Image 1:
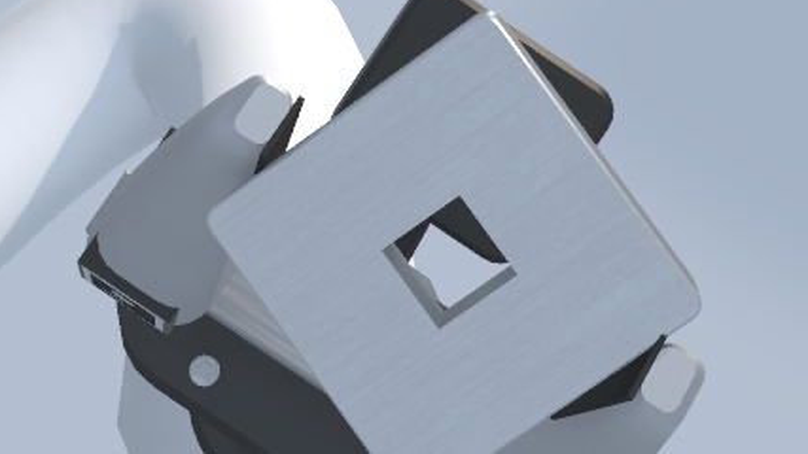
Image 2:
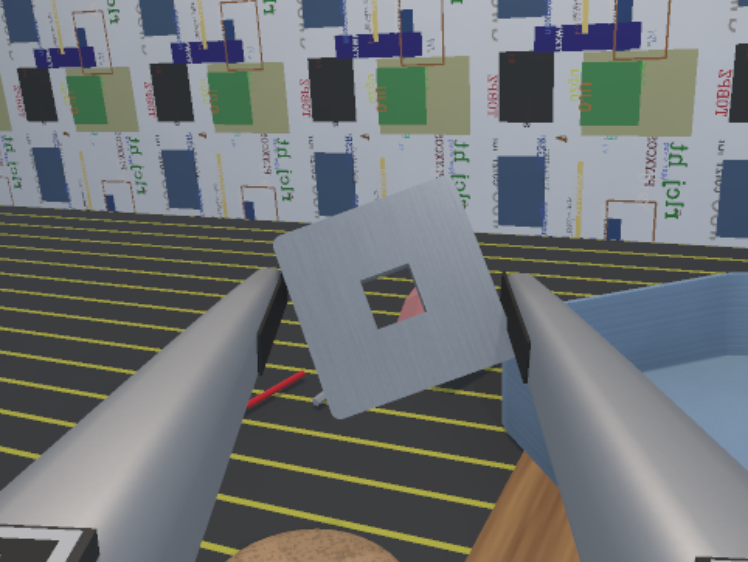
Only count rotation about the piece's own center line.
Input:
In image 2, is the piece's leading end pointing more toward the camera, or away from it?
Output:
Away
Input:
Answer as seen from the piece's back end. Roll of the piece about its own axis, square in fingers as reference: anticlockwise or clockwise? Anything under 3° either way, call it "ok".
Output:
Anticlockwise
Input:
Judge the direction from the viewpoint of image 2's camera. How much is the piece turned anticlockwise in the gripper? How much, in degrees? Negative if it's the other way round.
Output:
21
